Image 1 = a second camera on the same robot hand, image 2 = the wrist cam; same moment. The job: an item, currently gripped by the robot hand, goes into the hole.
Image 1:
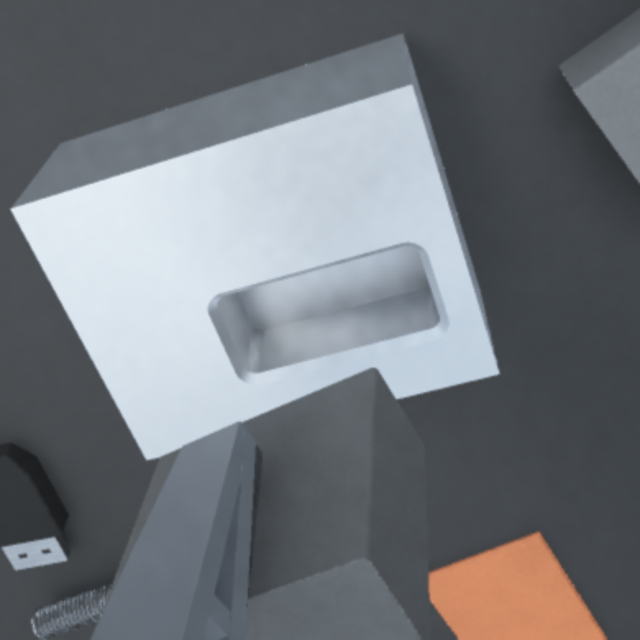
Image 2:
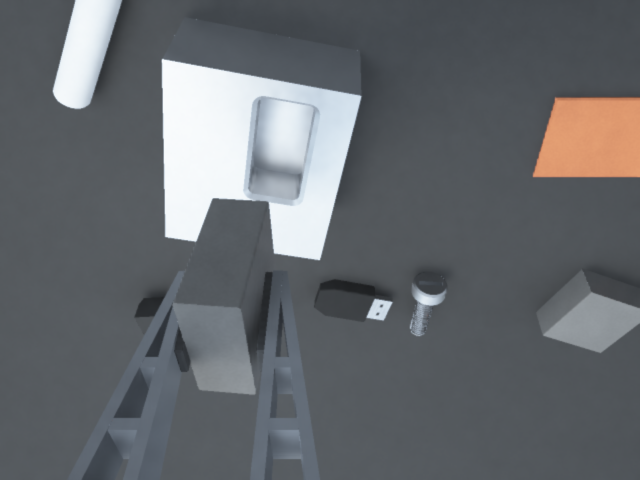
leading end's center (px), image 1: (289, 452)
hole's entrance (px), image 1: (328, 316)
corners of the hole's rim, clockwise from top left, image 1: (212, 303), (416, 247), (443, 330), (247, 380)
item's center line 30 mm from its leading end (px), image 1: (257, 633)
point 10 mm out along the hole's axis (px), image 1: (326, 350)
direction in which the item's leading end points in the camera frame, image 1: [0.09, -0.42, 0.90]
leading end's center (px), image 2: (247, 247)
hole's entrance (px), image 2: (279, 155)
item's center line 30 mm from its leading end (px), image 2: (220, 341)
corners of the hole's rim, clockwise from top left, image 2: (257, 99), (316, 109), (298, 203), (247, 195)
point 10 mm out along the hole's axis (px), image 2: (276, 174)
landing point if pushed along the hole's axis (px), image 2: (263, 160)
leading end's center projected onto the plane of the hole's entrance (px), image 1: (303, 299)
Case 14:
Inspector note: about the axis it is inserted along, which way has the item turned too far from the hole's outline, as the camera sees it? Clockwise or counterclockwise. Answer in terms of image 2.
counterclockwise
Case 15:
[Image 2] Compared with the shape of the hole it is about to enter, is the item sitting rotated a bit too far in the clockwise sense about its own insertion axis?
No
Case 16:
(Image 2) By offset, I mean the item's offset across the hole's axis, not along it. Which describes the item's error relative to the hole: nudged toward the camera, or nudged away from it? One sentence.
It's nudged away from the camera.
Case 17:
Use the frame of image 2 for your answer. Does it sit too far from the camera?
Yes.
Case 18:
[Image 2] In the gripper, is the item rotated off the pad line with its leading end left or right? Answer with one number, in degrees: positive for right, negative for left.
5
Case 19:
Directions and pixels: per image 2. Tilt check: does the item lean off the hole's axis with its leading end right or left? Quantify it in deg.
right, 4°
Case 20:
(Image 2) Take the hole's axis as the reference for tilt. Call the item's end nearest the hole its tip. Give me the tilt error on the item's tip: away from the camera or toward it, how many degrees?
Toward the camera, 2°
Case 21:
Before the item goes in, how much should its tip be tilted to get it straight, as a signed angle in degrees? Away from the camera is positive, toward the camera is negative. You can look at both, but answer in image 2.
+2°
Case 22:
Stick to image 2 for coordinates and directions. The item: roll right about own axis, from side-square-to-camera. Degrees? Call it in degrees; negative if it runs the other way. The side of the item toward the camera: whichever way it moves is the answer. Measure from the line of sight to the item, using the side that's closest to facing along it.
-17
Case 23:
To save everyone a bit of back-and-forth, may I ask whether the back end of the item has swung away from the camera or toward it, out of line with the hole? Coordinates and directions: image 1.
Toward
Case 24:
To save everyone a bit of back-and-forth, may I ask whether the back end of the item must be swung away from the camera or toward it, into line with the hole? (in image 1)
Away
